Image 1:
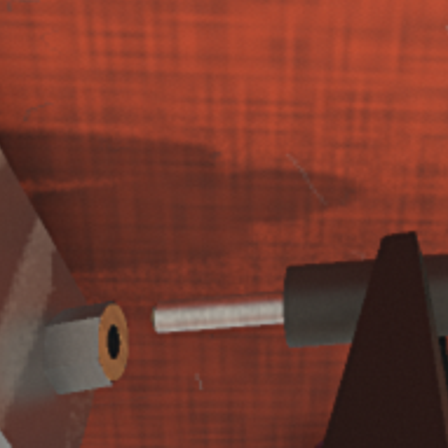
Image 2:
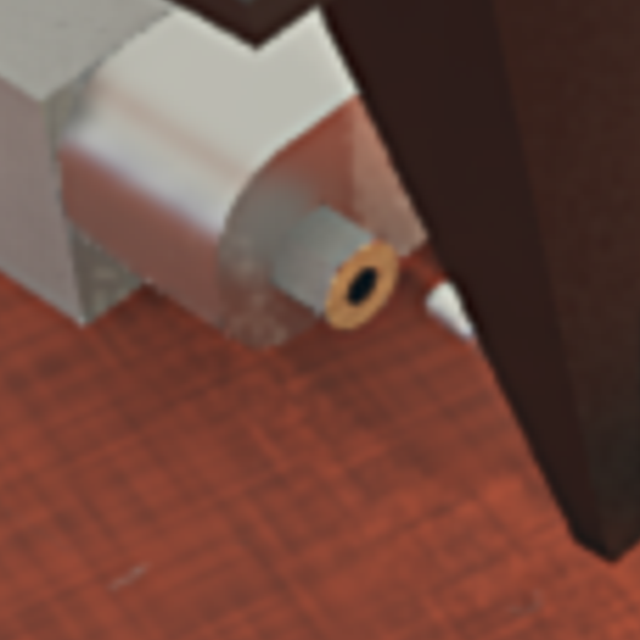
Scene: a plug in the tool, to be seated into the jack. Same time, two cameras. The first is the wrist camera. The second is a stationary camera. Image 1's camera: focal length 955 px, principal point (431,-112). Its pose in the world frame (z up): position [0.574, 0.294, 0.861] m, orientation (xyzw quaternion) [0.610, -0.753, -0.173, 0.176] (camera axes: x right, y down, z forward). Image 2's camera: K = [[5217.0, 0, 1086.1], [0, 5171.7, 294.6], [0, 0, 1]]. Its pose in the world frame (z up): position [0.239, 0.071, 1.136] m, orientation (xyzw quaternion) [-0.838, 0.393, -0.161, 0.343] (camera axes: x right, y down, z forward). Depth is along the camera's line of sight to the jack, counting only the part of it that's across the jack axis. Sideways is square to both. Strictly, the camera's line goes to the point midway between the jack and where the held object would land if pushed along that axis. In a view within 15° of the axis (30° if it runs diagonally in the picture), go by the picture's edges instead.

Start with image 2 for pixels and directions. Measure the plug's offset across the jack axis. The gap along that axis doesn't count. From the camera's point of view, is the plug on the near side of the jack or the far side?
The far side.

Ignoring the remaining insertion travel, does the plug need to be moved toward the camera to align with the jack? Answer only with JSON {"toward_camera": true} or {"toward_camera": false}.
{"toward_camera": true}

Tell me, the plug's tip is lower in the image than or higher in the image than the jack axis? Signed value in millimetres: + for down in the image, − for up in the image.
-3.1
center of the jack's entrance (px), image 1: (113,341)
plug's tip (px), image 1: (154,316)
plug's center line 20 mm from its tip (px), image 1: (305,304)
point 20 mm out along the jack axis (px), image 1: (257,316)
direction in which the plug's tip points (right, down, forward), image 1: [-1.00, 0.08, 0.01]
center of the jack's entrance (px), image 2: (361,285)
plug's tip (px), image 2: (439,297)
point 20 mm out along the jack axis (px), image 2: (509,379)
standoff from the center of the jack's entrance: 7.0 mm
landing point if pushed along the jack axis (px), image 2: (387,265)
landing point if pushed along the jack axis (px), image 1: (103,325)

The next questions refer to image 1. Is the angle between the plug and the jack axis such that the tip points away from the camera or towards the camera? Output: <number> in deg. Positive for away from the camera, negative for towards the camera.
-4.3

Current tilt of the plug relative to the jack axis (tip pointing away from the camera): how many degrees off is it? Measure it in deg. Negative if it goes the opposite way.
-4.3
